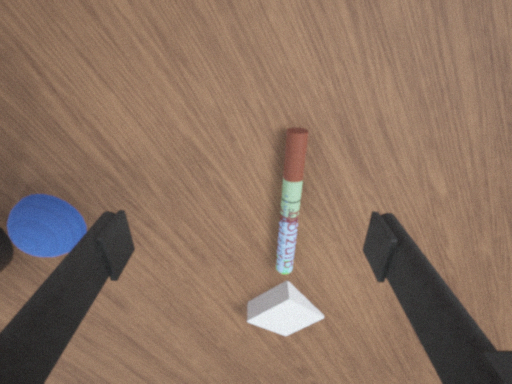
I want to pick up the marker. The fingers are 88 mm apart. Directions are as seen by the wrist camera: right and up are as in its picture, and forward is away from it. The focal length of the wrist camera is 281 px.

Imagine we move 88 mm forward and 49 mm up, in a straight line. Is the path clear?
Yes
